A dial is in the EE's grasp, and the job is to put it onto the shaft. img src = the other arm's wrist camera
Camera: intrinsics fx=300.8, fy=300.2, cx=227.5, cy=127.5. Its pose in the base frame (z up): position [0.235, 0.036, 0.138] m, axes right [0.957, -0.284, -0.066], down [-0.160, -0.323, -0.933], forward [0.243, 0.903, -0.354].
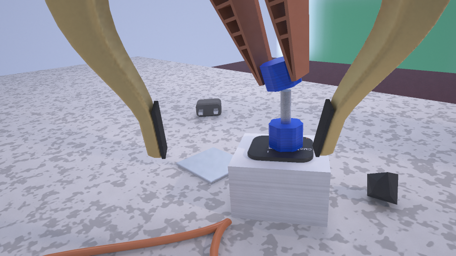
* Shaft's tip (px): [285, 90]
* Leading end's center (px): [284, 85]
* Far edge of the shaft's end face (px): [285, 89]
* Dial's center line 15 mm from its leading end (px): [278, 65]
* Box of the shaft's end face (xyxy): [280, 89, 291, 91]
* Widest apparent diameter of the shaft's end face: 11 px
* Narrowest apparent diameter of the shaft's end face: 3 px
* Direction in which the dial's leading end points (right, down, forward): [0.32, 0.90, 0.30]
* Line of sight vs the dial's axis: 77°
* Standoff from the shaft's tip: 3 mm
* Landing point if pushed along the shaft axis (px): [284, 90]
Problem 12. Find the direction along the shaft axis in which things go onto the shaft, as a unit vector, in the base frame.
[0.00, 0.00, -1.00]
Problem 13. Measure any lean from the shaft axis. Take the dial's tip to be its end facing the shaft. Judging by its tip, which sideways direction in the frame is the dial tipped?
Right
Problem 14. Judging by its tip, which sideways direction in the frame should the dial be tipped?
Left
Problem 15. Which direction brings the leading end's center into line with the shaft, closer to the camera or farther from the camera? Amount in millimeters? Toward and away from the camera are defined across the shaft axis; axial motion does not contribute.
Can't tell exactly from this view: somewhere between 11 mm closer and 1 mm farther. I'd look again from closer, or from another side.
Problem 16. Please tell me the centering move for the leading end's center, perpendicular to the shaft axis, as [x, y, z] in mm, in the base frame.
[0.8, -0.9, 0.0]
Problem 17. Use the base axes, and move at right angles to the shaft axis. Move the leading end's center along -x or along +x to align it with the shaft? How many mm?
+x, 1 mm
